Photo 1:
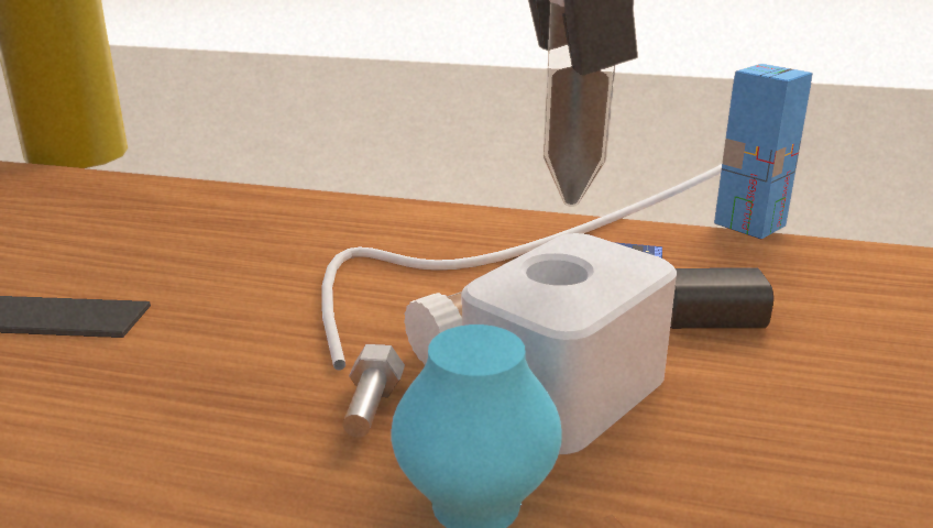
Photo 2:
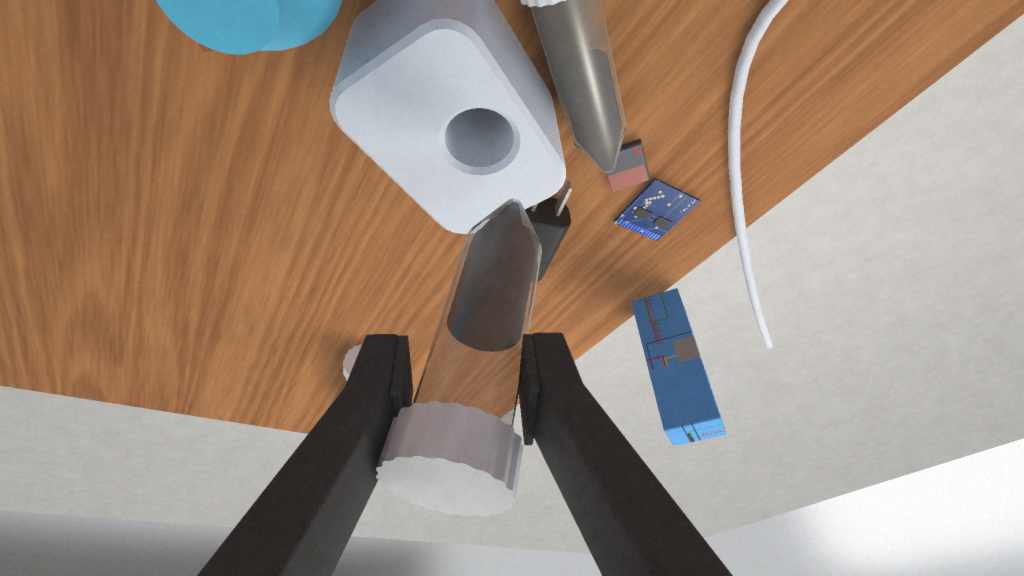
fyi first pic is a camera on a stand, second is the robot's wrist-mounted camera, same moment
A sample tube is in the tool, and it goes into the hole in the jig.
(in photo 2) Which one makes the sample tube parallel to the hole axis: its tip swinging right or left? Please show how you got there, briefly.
Tip at (513, 205)
50 mm back along its center line: (484, 325)
If it were straight, that would be at (525, 335)
The difference has a component of 39.7 px left
At about 3.86 px/mm, that's 39.7 / 3.86 = 10.3 mm
Its back end leans asin(10.3 / 50) = 12° that way, so its tip points right
Answer: left
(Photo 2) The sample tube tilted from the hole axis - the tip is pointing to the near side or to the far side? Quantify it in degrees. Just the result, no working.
far side, 5 degrees
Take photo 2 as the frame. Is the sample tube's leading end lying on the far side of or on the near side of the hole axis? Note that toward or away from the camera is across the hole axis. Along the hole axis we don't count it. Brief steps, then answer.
Photo 2: tip at (513, 205), hole at (479, 142)
Photo 1: tip at (571, 202), hole at (557, 268)
Let g be the gap along the axis, d the offset away from photo 2's camera, and s the offset to the right in photo 2
s ≈ 10.0 mm
In photo 2 it looks 19.7 mm out along the axis: 0.58 g + 0.81 d - 0.04 s = 19.7
In photo 1 it looks 25.3 mm out along the axis: 0.9 g + 0.19 d + 0.4 s = 25.3
Solving: g = 21.7 mm, d = 9.3 mm
Answer: far side
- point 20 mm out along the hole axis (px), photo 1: (559, 219)
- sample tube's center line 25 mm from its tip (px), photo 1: (575, 145)
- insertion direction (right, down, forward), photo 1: [0.00, 0.90, 0.44]
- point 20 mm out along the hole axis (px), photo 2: (480, 181)
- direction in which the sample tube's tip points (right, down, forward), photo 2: [0.15, -0.72, 0.67]
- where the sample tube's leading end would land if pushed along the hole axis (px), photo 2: (510, 163)
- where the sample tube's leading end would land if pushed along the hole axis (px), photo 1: (568, 254)
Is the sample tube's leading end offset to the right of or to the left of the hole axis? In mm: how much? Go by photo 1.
right, 3.9 mm
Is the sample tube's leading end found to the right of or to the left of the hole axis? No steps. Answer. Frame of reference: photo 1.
right
